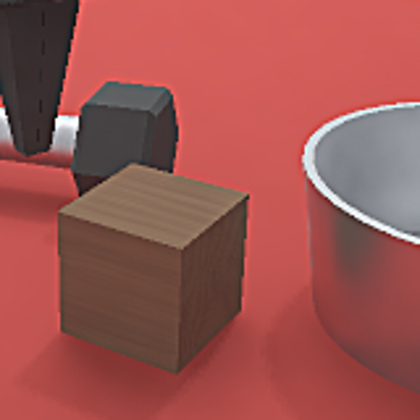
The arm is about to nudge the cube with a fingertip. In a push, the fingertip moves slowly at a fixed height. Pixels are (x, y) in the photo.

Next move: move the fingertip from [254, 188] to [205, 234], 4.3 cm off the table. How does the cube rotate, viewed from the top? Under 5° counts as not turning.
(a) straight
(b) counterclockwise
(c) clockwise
c
